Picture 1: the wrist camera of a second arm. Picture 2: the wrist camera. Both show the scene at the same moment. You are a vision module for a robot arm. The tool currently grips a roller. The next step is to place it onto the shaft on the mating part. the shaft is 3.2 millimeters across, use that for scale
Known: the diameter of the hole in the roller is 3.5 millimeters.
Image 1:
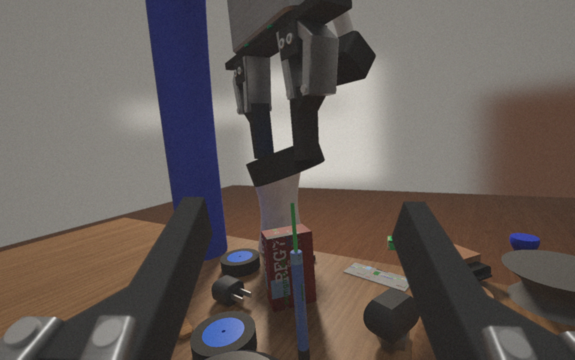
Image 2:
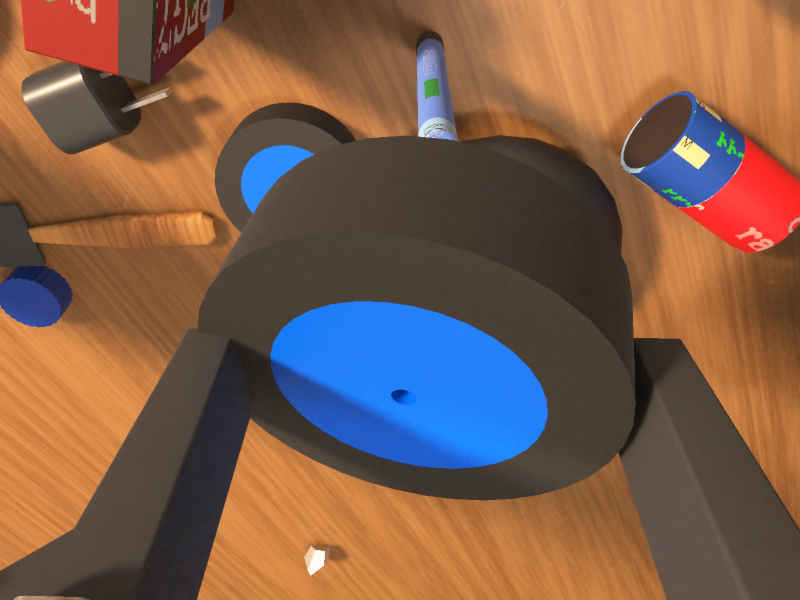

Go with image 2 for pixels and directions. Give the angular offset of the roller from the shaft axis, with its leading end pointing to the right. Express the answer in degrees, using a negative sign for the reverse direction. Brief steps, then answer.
Leading end at (430, 298)
10 mm back along its center line: (416, 349)
If it were straight, that would be at (432, 341)
The difference has a component of 16.3 px to the left
At about 7.23 px/mm, that's 16.3 / 7.23 = 2.3 mm
Its rear end leans asin(2.3 / 10) = 13° that way, so its leading end points to the right
=> 13

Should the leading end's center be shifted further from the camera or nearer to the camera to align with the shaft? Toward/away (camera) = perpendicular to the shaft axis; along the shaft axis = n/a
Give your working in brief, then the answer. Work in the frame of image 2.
Image 2: leading end at (430, 298), shaft at (446, 236)
Image 1: leading end at (289, 173), shaft at (292, 203)
Let g be the gap along the axis, d the offset away from image 2's camera, and s the offset to the right in image 2
s ≈ -3.2 mm
In image 2 it looks 9.0 mm out along the axis: 0.51 g + 0.86 d + 0.02 s = 9.0
In image 1 it looks 22.2 mm out along the axis: 0.97 g - 0.15 d - 0.19 s = 22.2
Solving: g = 21.9 mm, d = -2.4 mm
=> further

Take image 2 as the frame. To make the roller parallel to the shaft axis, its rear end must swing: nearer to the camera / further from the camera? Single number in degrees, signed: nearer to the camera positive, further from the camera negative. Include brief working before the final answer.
Leading end at (430, 298)
10 mm back along its center line: (416, 349)
If it were straight, that would be at (432, 341)
The difference has a component of 9.7 px further from the camera
At about 5.5 px/mm, that's 9.7 / 5.5 = 1.8 mm
Its rear end leans asin(1.8 / 10) = 10° that way, so its leading end points nearer to the camera
=> 10
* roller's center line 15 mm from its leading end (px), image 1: (282, 155)
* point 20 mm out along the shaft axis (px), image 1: (290, 176)
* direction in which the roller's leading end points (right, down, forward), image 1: [0.35, 0.93, 0.09]
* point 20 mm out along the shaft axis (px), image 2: (451, 302)
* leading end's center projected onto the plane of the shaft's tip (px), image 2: (427, 225)
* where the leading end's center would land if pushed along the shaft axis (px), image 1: (292, 201)
